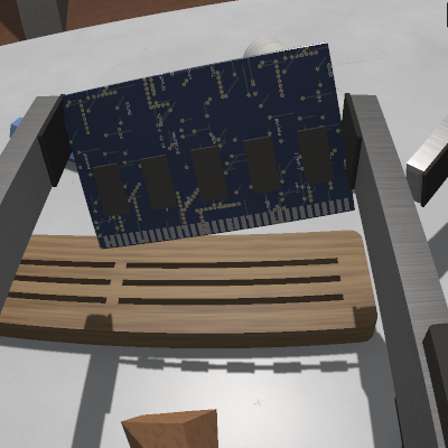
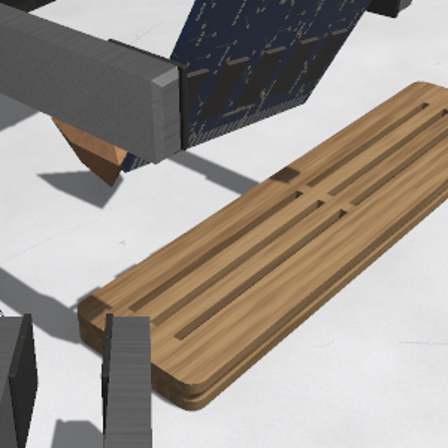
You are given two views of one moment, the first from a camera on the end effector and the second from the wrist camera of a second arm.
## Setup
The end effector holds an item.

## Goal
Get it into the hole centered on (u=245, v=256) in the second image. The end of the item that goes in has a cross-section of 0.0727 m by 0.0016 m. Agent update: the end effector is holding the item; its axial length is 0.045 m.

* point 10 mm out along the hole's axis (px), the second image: (248, 226)

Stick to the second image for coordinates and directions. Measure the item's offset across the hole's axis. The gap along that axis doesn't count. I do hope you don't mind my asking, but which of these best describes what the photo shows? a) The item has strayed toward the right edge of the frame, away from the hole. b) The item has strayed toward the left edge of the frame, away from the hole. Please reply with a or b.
b

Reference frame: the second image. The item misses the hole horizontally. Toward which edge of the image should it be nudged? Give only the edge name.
right
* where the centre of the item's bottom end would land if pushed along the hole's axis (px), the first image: (232, 304)

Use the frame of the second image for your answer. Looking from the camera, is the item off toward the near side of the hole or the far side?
Far side

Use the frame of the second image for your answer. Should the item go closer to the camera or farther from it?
Closer
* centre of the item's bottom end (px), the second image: (223, 132)
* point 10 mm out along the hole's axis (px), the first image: (227, 263)

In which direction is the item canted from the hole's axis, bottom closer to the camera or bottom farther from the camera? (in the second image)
farther
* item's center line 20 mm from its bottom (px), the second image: (263, 63)
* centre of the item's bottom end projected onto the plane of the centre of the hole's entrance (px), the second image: (218, 245)
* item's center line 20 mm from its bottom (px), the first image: (206, 162)

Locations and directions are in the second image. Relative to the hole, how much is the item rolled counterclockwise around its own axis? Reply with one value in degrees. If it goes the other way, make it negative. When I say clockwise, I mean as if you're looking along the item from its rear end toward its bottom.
0

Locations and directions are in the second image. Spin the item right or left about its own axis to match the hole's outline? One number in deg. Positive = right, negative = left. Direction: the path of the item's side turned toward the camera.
0
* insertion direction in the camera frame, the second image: [0.03, 0.71, 0.70]
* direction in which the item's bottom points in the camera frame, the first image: [0.19, 0.96, 0.19]
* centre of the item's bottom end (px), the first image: (222, 231)
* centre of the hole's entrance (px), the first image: (229, 282)
